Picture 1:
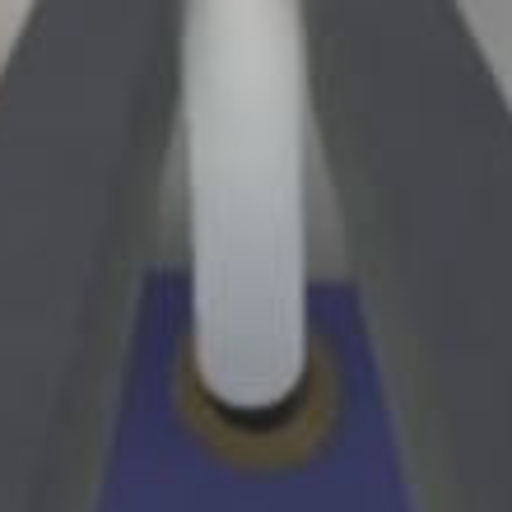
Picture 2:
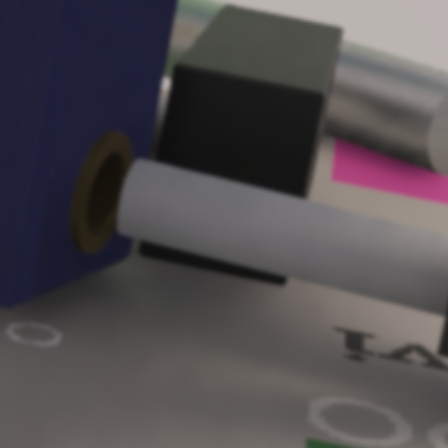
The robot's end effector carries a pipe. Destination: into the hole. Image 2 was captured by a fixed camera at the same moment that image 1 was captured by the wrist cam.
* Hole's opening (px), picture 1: [255, 375]
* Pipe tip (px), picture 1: [250, 354]
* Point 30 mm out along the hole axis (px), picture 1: [286, 162]
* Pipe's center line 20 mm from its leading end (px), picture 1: [247, 211]
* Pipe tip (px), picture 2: [130, 196]
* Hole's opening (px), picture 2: [106, 193]
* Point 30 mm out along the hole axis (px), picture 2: [297, 246]
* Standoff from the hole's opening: 3.5 mm
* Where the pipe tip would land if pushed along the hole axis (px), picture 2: [109, 190]
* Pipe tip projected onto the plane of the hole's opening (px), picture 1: [246, 377]
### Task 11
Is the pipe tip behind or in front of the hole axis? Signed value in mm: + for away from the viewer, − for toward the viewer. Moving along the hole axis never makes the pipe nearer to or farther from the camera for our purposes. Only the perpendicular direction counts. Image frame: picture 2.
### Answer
0.8
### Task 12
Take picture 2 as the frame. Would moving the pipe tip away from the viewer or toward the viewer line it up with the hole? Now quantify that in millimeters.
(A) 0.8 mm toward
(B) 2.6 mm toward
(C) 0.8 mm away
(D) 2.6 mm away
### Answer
A
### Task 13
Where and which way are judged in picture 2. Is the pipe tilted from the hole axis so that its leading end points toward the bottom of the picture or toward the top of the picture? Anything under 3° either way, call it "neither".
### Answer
neither
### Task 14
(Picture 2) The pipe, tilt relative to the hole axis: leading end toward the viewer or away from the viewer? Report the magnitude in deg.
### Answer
7.0° toward
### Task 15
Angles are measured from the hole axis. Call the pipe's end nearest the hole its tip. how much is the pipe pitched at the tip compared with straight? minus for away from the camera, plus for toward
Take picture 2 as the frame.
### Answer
+7.0°
